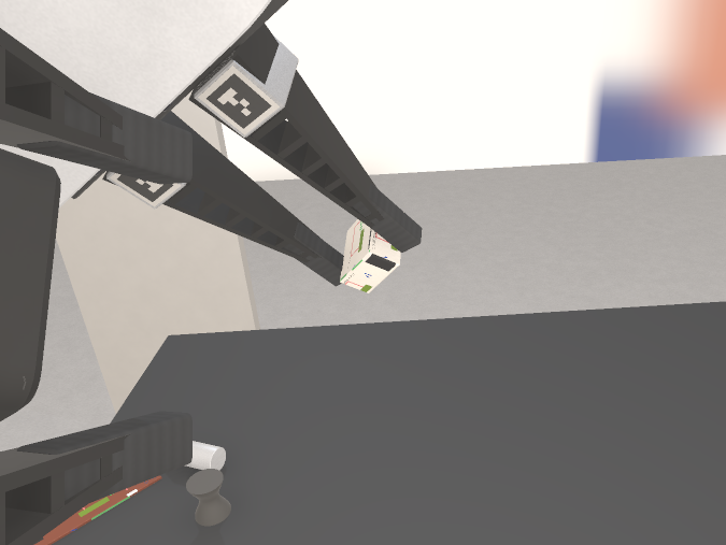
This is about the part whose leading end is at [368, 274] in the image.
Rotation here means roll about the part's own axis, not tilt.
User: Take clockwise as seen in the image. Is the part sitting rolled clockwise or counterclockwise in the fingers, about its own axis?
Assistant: counterclockwise

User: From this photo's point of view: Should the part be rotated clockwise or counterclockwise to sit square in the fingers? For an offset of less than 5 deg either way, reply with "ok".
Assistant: clockwise
